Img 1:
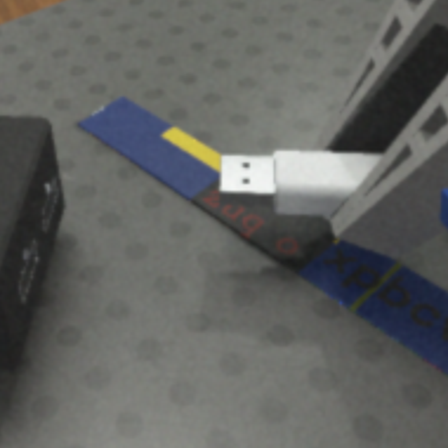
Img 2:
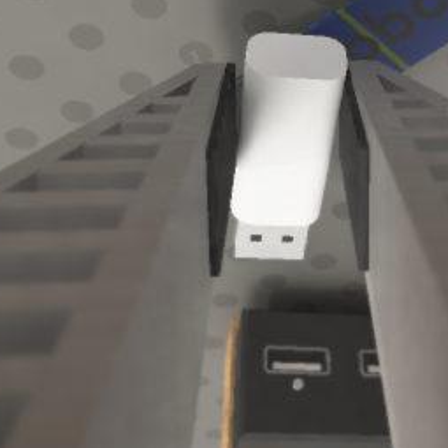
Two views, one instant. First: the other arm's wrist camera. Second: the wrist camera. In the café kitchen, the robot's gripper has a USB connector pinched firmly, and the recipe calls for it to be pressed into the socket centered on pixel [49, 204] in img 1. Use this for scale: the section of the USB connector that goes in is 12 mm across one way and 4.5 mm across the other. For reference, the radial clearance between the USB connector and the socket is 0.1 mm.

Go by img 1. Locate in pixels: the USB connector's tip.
[220, 179]
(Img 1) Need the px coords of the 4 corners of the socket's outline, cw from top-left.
[54, 178], [57, 193], [45, 231], [42, 216]
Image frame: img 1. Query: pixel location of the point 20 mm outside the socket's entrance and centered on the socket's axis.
[136, 209]
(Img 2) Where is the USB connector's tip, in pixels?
[268, 248]
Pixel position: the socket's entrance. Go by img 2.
[297, 360]
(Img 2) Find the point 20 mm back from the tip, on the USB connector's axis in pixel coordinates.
[280, 171]
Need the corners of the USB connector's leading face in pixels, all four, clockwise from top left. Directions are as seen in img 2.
[234, 236], [302, 239], [303, 260], [233, 258]
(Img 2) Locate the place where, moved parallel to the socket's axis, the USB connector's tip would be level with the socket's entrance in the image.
[244, 360]
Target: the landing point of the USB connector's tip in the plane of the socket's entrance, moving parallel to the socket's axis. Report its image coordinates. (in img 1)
[59, 171]
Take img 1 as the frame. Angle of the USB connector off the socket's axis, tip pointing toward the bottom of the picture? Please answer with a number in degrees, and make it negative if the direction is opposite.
0.5
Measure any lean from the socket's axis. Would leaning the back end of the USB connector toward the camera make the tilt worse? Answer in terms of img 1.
No
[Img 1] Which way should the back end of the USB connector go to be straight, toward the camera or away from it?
Toward the camera, by 2.4°.
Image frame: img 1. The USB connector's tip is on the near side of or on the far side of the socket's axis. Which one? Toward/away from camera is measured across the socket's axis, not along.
Far side
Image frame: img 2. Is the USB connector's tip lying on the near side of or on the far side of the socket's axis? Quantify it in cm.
Near side, 0.3 cm
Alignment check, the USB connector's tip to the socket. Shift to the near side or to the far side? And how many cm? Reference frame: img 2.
Far side, 0.3 cm
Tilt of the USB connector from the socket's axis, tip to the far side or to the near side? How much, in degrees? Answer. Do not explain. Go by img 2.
Near side, 0.9 degrees
